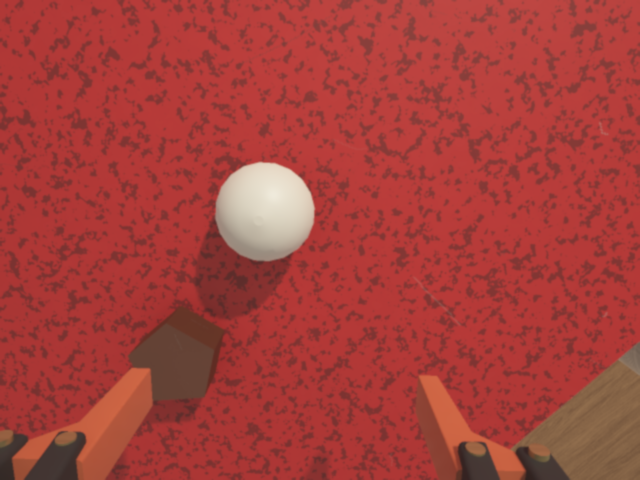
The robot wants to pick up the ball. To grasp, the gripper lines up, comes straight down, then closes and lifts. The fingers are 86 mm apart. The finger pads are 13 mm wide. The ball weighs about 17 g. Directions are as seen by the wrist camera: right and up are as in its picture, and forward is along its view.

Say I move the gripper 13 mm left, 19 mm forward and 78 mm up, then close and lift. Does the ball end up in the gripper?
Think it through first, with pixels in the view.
Open fingertips: [137, 157] and [371, 163]
Their height above the table: 22 mm
Way in: clear.
The fingers overlap it by 10 mm from their tips.
They meet a corner or a slope.
That's too steep for friction to hold.
Answer: No.
